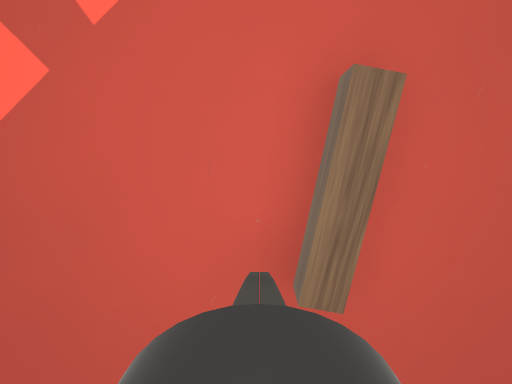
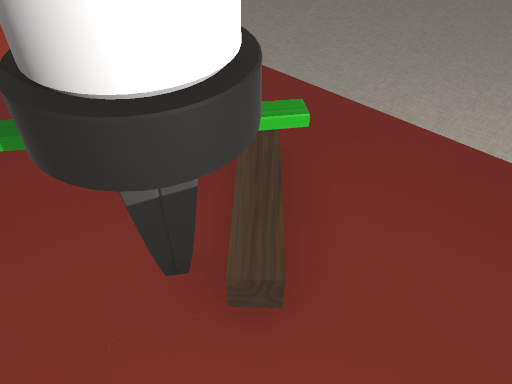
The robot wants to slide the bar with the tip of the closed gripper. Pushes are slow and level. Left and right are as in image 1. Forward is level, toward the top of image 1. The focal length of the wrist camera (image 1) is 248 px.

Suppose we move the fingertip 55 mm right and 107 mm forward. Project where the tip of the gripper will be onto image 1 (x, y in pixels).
(351, 107)

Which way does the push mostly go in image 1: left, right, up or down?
up

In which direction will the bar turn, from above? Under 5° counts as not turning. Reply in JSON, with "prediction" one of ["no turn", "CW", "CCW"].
{"prediction": "CW"}

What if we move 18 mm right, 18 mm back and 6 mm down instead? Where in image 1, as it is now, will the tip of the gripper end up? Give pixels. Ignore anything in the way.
(285, 293)
